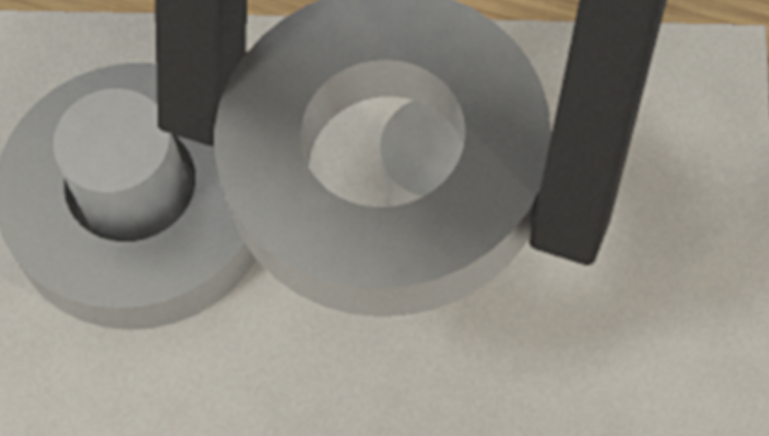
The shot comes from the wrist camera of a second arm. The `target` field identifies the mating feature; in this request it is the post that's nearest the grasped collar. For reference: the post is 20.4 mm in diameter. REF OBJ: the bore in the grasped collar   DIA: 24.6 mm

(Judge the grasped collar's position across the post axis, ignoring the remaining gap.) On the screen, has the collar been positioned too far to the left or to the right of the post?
It has been positioned too far to the left.

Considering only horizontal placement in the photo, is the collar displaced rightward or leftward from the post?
It's displaced leftward.

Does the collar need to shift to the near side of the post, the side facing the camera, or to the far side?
far

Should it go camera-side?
No.

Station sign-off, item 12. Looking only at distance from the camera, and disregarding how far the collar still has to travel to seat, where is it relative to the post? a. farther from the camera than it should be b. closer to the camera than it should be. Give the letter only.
b
